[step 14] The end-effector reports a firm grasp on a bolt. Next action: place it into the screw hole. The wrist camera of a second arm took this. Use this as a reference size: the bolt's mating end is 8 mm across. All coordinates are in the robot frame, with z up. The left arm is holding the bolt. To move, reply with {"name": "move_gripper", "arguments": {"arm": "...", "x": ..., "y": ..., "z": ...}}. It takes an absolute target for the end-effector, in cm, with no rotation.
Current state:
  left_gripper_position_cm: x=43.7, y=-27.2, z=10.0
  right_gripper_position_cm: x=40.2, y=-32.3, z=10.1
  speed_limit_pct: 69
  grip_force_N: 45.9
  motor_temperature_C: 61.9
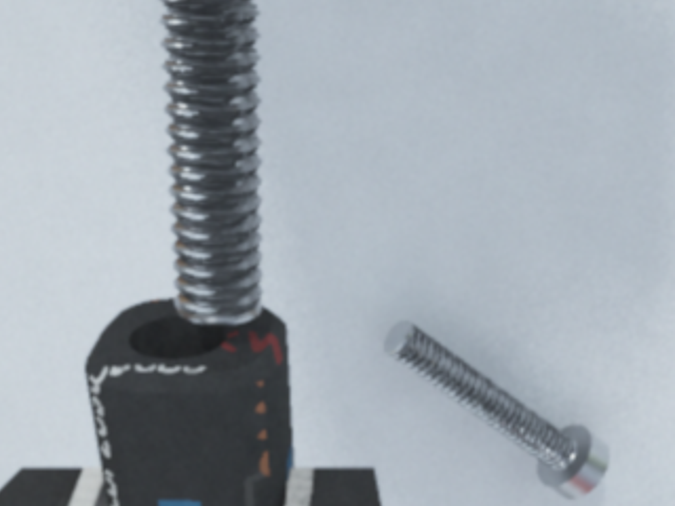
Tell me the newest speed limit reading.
69%
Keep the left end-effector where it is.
{"name": "move_gripper", "arguments": {"arm": "left", "x": 43.7, "y": -27.2, "z": 10.0}}
